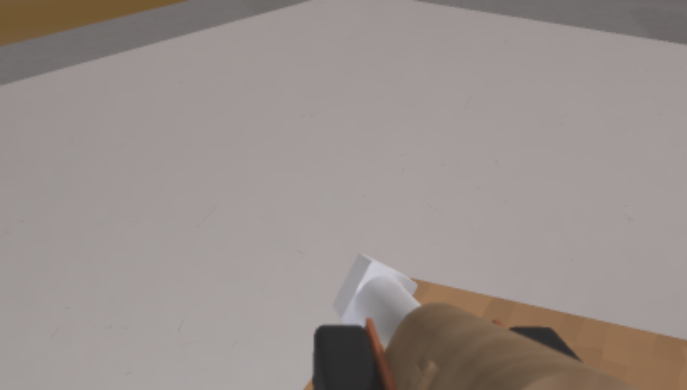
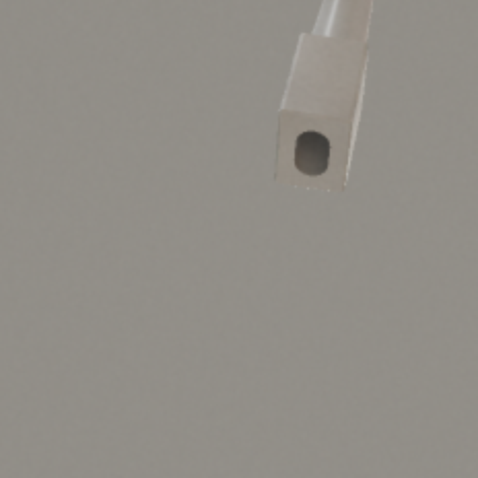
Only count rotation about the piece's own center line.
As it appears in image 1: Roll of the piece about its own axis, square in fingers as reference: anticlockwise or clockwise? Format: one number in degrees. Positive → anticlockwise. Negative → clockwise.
-26.2

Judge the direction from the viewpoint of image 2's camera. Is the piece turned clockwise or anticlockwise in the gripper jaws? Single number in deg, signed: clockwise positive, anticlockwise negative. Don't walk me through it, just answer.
-26.2

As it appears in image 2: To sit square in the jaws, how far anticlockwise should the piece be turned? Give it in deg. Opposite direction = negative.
-26.2

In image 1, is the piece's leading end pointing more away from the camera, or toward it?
Away
